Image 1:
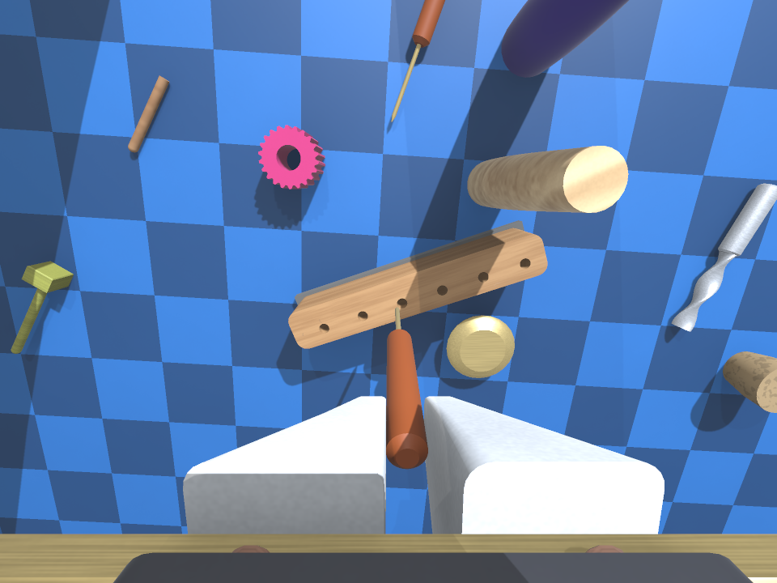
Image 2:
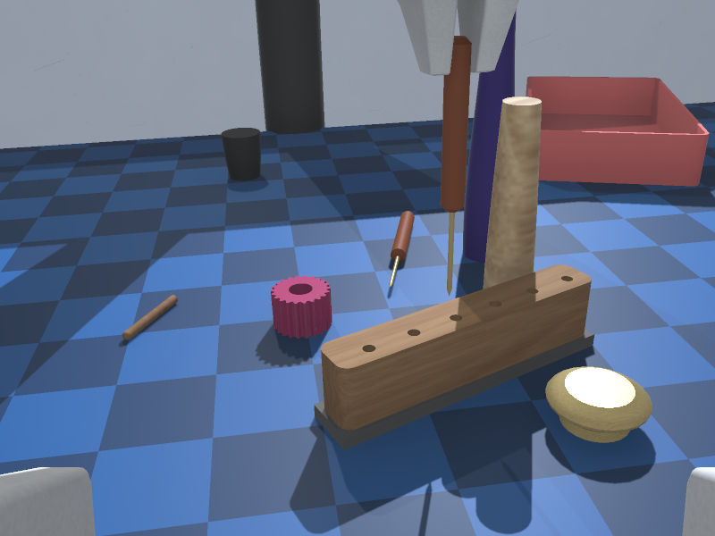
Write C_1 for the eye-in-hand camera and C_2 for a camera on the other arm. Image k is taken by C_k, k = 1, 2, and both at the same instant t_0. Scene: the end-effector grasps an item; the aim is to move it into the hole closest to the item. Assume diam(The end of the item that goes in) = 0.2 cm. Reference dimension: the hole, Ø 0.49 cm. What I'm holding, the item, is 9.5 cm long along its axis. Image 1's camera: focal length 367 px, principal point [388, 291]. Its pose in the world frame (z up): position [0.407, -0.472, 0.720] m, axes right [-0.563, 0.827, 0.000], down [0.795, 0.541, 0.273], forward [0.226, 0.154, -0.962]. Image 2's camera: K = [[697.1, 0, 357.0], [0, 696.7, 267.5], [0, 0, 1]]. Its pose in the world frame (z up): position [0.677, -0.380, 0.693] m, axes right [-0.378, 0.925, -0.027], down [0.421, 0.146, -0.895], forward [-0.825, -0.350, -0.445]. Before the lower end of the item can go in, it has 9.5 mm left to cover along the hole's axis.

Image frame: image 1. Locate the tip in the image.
[396, 307]
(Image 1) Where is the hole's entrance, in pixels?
[402, 303]
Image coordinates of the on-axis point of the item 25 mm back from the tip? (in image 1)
[398, 327]
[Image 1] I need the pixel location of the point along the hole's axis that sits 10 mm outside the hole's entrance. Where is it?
[402, 310]
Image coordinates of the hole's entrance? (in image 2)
[456, 317]
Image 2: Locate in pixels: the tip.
[449, 295]
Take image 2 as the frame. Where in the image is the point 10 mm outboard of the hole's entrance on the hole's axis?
[456, 295]
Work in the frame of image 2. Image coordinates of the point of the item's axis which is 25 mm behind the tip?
[451, 236]
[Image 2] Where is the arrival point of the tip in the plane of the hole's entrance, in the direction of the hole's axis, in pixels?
[448, 317]
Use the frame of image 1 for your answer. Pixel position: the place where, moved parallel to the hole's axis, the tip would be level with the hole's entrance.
[396, 301]
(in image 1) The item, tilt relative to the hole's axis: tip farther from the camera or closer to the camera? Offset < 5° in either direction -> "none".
none
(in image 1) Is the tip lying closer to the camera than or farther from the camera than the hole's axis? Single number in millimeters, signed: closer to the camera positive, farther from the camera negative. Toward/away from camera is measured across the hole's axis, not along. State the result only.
1
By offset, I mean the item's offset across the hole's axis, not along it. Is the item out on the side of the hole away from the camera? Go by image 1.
No
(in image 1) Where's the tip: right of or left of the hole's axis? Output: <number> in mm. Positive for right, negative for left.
-3
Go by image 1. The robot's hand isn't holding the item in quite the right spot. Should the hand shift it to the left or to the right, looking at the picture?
It should shift it to the right.
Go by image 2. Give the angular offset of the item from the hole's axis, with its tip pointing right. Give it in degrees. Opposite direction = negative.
0.0
